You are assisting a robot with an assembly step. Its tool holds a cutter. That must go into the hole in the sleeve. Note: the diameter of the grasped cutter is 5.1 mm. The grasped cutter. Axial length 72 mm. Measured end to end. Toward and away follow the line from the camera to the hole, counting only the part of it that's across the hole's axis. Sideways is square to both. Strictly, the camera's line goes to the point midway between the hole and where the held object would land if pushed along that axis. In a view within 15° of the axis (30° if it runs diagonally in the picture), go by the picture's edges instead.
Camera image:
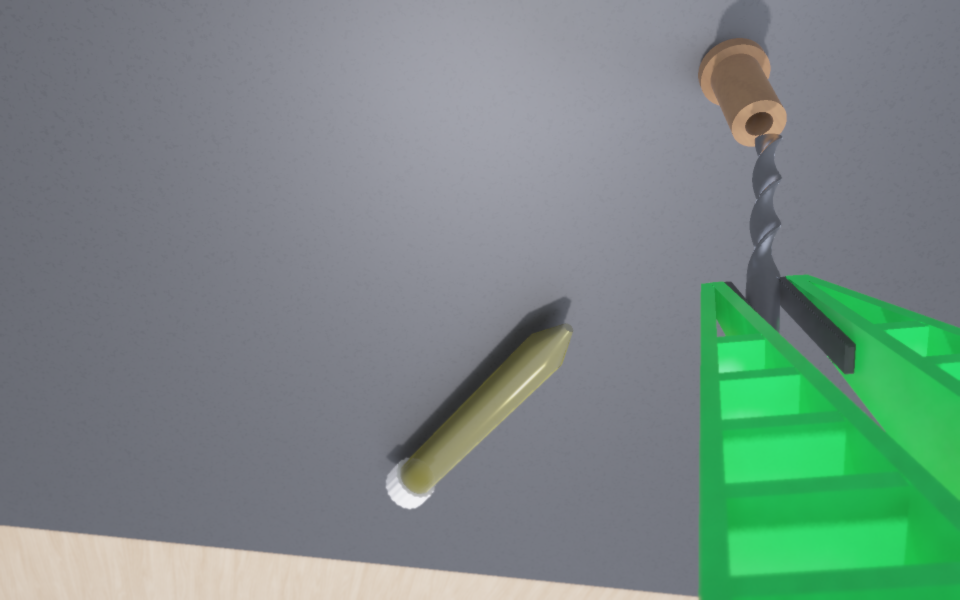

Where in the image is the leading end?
(768, 138)

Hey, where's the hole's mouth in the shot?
(759, 123)

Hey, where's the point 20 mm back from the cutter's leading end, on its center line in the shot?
(766, 204)

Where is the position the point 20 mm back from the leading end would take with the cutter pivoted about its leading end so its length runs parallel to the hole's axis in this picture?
(800, 202)

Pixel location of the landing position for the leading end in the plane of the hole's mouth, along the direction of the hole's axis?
(759, 121)

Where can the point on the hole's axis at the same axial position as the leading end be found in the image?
(767, 141)

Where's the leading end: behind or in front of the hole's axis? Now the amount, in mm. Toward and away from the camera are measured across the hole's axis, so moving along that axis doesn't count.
0.5 mm in front

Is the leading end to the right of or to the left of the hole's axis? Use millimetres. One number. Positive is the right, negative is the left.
+0.3
